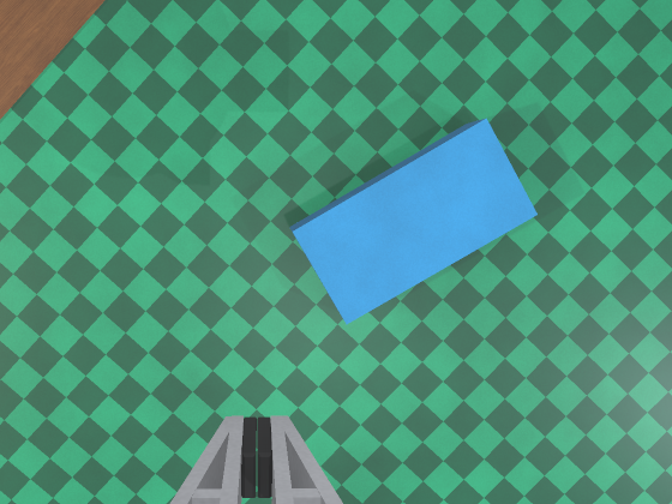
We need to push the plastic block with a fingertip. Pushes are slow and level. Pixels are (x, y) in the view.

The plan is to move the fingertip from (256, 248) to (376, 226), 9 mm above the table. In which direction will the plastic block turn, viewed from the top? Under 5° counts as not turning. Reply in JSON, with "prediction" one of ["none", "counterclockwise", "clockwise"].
{"prediction": "none"}
